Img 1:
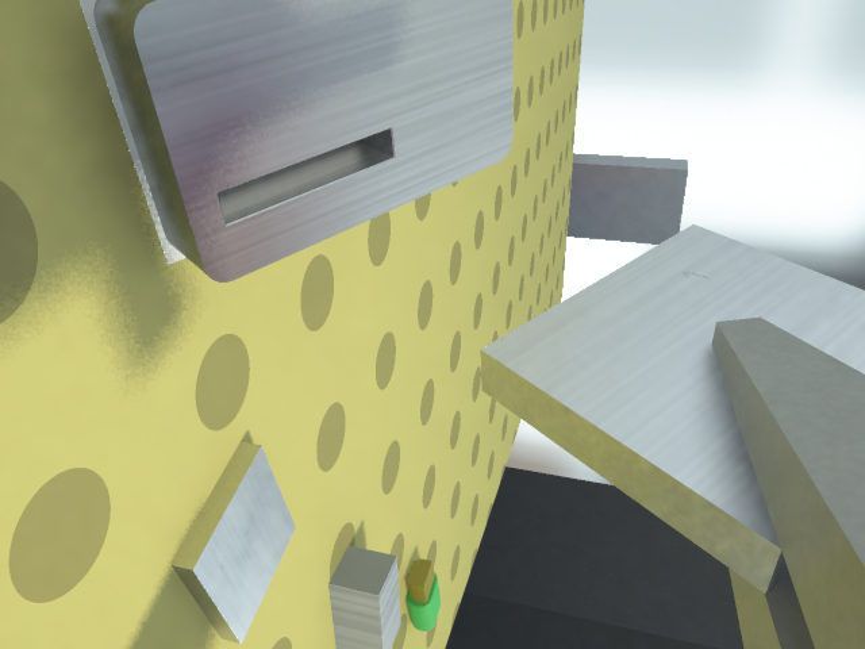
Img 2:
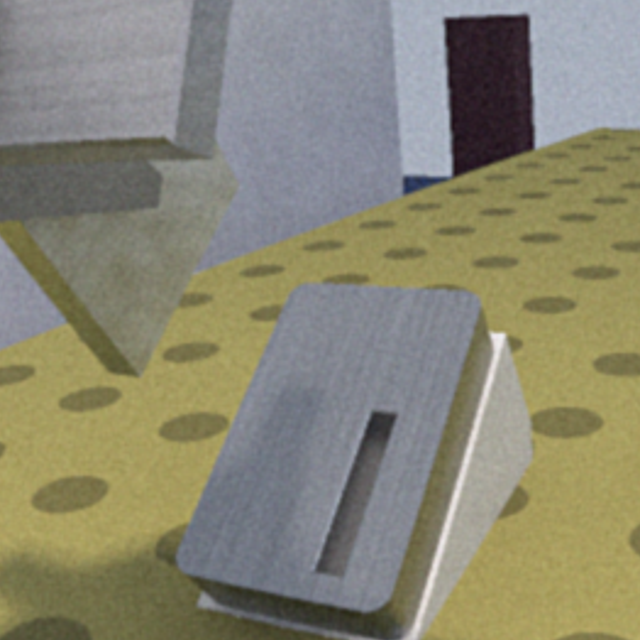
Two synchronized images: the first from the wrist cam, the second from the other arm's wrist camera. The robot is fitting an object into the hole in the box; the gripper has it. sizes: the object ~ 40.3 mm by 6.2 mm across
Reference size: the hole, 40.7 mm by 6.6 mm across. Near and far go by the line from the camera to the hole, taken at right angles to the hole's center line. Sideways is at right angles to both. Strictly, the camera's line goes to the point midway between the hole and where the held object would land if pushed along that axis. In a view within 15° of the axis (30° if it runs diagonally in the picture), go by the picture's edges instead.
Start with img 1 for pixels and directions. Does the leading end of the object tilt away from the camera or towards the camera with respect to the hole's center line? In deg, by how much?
Away, 1 deg
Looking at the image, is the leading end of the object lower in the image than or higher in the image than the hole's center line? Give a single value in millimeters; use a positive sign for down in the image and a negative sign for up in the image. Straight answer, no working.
-3.2
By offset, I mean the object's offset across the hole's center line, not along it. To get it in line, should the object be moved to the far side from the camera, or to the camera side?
To the far side from the camera, 6.9 mm.
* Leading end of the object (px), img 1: (595, 299)
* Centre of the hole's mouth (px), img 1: (313, 174)
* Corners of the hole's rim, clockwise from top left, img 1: (218, 193), (391, 128), (394, 157), (226, 224)
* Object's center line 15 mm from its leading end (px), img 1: (696, 352)
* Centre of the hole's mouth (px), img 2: (356, 489)
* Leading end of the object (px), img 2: (178, 274)
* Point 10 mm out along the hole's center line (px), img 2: (342, 466)
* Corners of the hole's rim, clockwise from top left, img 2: (370, 410), (397, 413), (341, 576), (313, 570)
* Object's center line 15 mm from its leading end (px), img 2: (136, 211)
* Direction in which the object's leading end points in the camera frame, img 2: [0.27, 0.61, 0.74]
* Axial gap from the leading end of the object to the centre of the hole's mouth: 74.1 mm
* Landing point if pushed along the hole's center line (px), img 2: (323, 497)
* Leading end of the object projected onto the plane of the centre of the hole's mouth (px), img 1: (294, 146)
